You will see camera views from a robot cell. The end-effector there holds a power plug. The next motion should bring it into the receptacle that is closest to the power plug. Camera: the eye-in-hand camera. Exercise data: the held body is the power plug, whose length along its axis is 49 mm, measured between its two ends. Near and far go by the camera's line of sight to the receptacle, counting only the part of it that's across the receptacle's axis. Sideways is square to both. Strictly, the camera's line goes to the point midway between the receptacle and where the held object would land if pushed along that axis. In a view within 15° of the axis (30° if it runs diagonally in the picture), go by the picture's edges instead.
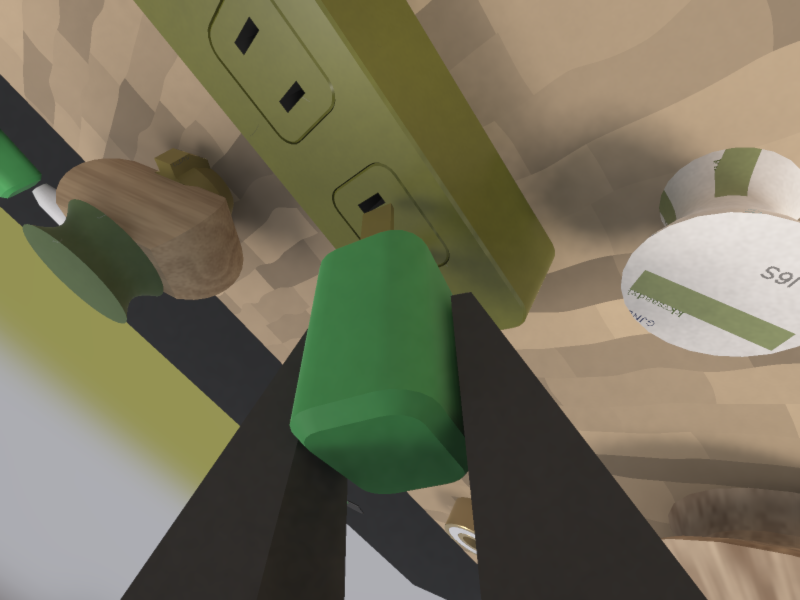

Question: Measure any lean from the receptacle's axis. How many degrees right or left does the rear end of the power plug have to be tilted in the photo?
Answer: 23.3° left.
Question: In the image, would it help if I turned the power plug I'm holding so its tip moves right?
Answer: Yes
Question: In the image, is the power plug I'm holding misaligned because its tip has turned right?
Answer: No
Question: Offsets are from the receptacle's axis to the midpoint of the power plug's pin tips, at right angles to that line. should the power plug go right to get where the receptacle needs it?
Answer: no
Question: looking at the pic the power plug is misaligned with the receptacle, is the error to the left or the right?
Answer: to the right
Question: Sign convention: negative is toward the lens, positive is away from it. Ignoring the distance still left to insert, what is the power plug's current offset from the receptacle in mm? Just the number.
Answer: -2.8
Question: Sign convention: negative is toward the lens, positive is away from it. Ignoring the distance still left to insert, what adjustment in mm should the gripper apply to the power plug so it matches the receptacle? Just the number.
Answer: 2.8
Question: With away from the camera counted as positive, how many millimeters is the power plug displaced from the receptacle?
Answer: -2.8 mm
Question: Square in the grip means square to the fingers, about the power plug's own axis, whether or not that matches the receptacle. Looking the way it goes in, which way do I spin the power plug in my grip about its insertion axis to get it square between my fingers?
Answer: Clockwise
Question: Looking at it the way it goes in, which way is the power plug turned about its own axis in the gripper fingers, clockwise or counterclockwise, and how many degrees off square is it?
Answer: 9.1° counterclockwise
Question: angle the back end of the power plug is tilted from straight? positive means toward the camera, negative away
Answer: +18.6°
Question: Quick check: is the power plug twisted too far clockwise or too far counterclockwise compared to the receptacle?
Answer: clockwise
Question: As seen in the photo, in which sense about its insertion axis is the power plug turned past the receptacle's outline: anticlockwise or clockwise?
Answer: clockwise
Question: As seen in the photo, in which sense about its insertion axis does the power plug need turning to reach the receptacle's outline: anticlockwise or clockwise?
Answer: anticlockwise
